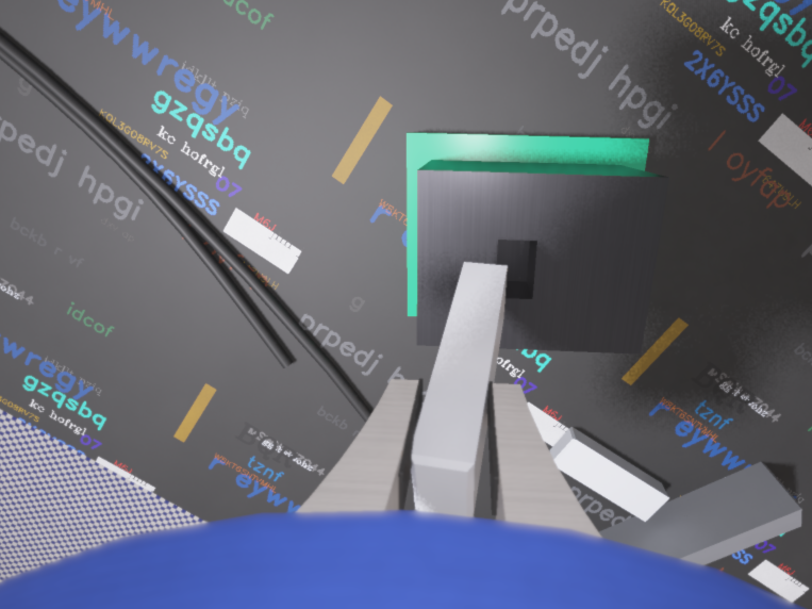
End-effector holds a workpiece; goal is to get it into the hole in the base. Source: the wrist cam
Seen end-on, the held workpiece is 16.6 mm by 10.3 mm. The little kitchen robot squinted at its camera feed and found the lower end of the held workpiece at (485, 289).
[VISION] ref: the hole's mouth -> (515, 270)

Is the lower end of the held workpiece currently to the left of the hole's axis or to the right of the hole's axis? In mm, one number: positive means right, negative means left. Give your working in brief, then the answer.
Tip at (485, 289), hole at (515, 270)
Gap along the axis ≈ 18.6 mm
Pushed straight in, it lands at (483, 269)
Its miss has a component of 31.3 px left
Scale that way ≈ 3.53 px/mm
Offset = 31.3 / 3.53 = 8.9 mm
Answer: -8.9
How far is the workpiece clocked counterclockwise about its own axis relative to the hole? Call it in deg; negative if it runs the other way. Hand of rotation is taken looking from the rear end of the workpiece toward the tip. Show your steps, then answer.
Across its tip, its midline runs from (468, 287) to (501, 290)
Matched to the hole, that would run from (468, 287) to (501, 290)
So it's rolled about 0°
Answer: 0
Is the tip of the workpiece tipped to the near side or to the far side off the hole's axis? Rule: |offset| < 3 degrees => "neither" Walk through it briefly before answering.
Tip at (485, 289)
50 mm back along its center line: (448, 461)
If it were straight, that would be at (491, 386)
The difference has a component of 79.0 px to the far side
At about 5.29 px/mm, that's 79.0 / 5.29 = 14.9 mm
Its rear end leans asin(14.9 / 50) = 17° that way, so its tip points to the near side
Answer: Near side
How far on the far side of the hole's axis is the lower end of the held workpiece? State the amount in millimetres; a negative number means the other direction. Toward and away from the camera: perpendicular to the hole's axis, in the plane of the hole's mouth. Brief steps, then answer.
Tip at (485, 289), hole at (515, 270)
Gap along the axis ≈ 18.6 mm
Pushed straight in, it lands at (483, 269)
Its miss has a component of 6.3 px to the near side
Scale that way ≈ 3.38 px/mm
Offset = 6.3 / 3.38 = 1.9 mm
Answer: -1.9
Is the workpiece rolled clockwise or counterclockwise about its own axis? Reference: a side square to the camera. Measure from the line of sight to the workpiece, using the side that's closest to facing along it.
Counterclockwise
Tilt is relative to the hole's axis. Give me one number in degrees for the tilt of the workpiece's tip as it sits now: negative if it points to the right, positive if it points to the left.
-12°
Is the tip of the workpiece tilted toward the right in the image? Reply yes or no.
yes
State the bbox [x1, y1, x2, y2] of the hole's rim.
[494, 239, 537, 299]
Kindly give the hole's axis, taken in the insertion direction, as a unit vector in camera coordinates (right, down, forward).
[0.04, -0.33, 0.94]
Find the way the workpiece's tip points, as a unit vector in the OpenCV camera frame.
[0.18, -0.62, 0.77]
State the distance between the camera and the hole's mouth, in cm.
14.4 cm
